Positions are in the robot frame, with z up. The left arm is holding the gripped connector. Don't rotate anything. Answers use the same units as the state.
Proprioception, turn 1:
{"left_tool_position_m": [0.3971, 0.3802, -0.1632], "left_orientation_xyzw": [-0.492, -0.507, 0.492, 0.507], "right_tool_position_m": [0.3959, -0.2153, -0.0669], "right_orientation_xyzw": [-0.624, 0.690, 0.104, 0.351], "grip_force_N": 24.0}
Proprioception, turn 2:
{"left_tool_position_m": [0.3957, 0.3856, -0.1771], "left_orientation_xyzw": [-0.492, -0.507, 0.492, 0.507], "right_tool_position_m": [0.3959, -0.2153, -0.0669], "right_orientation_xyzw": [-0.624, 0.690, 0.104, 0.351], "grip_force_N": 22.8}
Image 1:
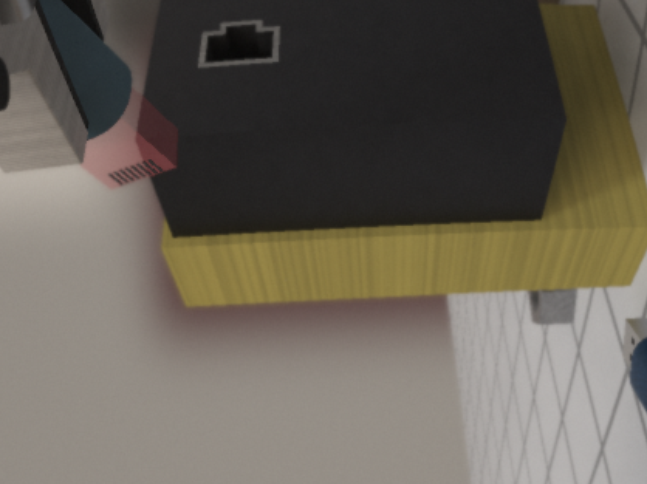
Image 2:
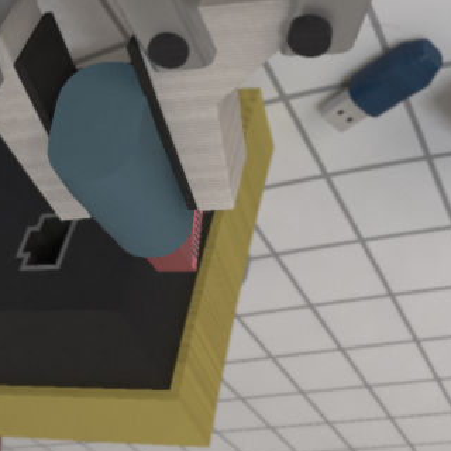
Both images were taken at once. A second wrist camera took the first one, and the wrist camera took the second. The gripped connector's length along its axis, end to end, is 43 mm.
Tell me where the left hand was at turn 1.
[0.3971, 0.3802, -0.1632]
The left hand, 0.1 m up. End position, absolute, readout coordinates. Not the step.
[0.3957, 0.3856, -0.0771]
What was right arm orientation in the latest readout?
[-0.624, 0.690, 0.104, 0.351]
